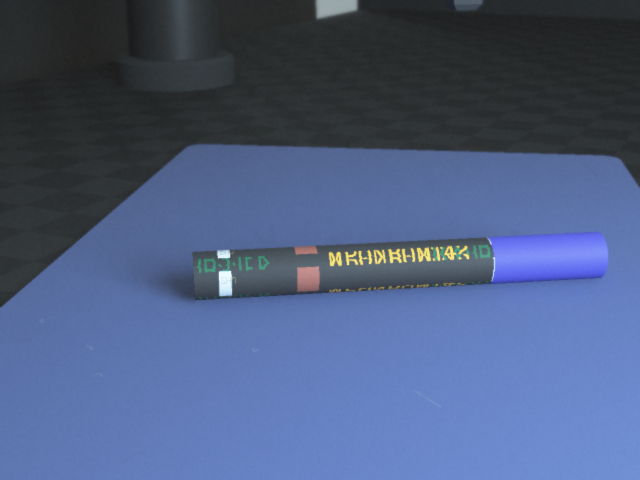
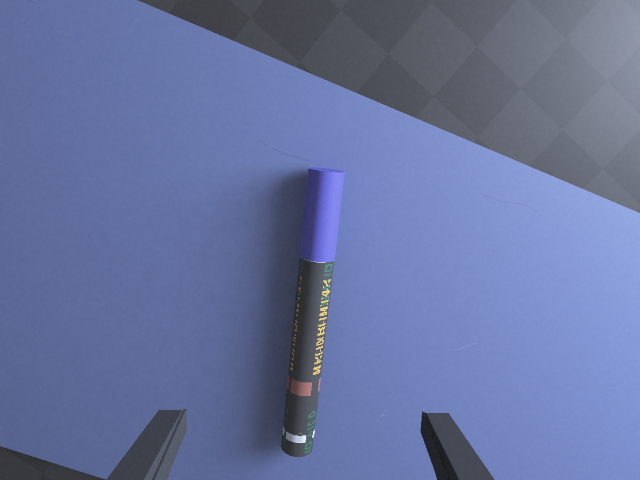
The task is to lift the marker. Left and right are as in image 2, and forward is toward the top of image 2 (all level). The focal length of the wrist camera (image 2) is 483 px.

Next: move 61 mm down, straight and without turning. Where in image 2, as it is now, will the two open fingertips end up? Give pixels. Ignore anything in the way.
(223, 332) and (388, 334)

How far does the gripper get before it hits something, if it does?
All the way

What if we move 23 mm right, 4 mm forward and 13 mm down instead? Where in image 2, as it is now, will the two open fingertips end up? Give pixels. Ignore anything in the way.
(270, 382) and (484, 385)

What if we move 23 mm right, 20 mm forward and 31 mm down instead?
(273, 313) and (470, 316)
